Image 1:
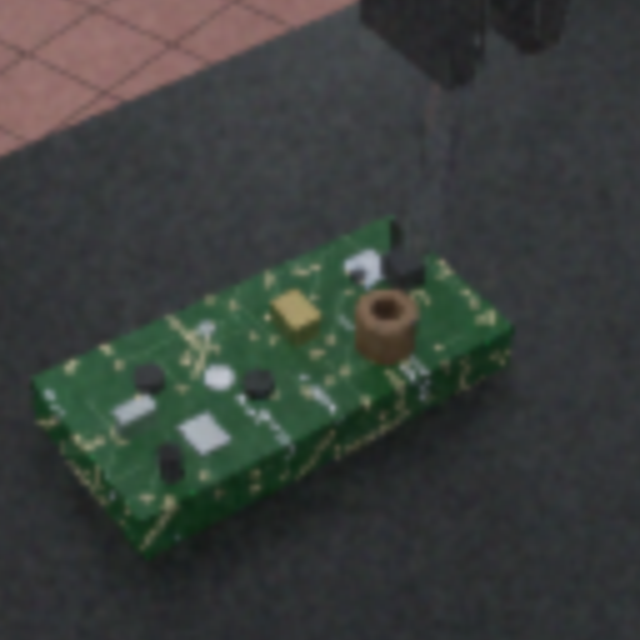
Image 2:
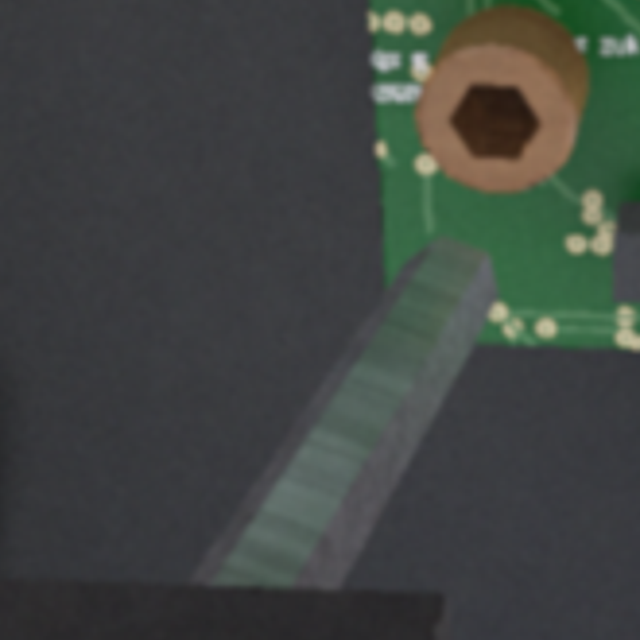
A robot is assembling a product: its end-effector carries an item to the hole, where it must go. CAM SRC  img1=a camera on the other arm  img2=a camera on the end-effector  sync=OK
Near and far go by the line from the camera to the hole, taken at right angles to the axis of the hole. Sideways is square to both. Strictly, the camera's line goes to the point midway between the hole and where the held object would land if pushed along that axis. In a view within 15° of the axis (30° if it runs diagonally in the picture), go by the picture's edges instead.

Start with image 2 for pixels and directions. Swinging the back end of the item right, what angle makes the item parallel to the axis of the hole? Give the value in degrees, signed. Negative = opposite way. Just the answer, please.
5.8
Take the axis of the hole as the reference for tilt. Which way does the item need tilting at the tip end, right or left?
Left
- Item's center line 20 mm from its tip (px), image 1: [434, 172]
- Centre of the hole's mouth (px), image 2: [495, 122]
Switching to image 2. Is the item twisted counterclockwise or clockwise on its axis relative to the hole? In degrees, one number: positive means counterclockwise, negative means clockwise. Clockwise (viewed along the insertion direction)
-18.2
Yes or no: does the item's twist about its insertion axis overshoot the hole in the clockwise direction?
Yes
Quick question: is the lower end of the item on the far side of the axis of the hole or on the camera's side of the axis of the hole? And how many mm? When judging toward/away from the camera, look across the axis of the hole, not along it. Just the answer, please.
5.8 mm to the far side
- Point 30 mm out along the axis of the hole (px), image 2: [422, 306]
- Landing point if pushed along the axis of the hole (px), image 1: [413, 300]
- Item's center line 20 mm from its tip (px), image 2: [364, 423]
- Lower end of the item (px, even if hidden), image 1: [418, 246]
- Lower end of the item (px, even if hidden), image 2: [454, 276]
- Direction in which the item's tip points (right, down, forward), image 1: [-0.11, 0.61, 0.79]
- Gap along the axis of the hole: 14.8 mm
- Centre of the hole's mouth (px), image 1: [387, 309]
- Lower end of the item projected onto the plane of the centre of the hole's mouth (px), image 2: [486, 190]
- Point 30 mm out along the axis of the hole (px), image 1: [397, 195]
